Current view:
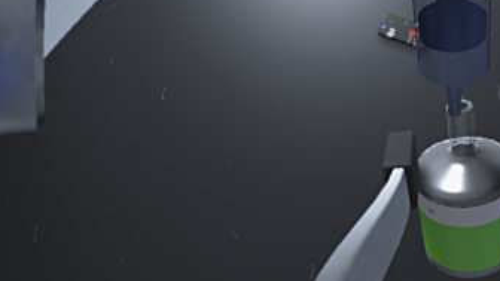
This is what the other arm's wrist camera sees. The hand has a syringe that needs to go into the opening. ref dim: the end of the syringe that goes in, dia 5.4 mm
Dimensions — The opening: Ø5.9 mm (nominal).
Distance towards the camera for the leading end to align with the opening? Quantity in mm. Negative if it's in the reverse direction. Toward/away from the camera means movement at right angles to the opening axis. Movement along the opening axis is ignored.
-5.1

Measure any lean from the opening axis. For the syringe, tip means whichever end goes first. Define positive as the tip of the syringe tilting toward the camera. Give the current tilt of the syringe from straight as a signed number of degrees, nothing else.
-11

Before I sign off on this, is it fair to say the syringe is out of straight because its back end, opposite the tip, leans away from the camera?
No

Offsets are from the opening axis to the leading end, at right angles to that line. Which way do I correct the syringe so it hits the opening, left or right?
right

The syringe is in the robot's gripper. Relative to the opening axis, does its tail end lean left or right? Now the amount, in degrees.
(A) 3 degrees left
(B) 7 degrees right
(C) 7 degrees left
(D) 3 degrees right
D

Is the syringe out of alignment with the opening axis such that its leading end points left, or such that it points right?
left
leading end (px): (454, 112)
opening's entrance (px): (459, 105)
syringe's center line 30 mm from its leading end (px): (452, 37)

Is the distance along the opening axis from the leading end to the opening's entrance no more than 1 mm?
yes
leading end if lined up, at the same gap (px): (459, 104)
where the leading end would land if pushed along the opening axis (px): (454, 113)
